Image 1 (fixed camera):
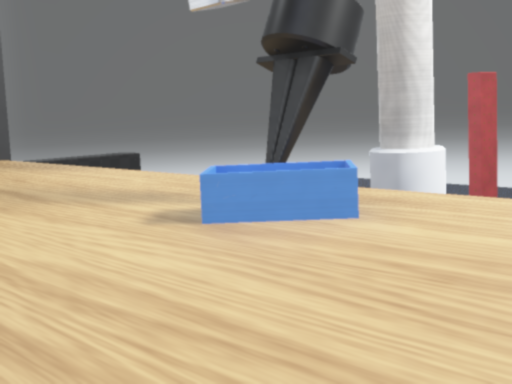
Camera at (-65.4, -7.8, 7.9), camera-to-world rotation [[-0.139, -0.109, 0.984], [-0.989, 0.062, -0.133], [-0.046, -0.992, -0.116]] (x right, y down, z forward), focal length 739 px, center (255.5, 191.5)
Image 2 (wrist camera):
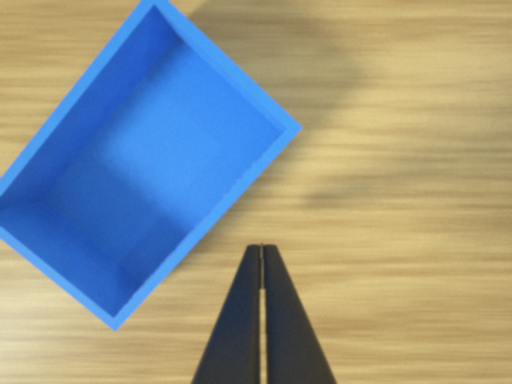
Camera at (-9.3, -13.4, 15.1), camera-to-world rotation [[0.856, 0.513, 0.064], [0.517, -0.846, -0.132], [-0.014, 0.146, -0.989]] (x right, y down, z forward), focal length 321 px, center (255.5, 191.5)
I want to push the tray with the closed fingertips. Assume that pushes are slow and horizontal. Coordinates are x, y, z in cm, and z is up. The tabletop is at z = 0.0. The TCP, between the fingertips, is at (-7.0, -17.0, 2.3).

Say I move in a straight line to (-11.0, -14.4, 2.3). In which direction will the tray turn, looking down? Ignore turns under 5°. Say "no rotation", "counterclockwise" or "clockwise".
counterclockwise

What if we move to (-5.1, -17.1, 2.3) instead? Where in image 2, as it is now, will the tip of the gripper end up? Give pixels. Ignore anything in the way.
(299, 272)

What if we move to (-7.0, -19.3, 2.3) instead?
(233, 292)
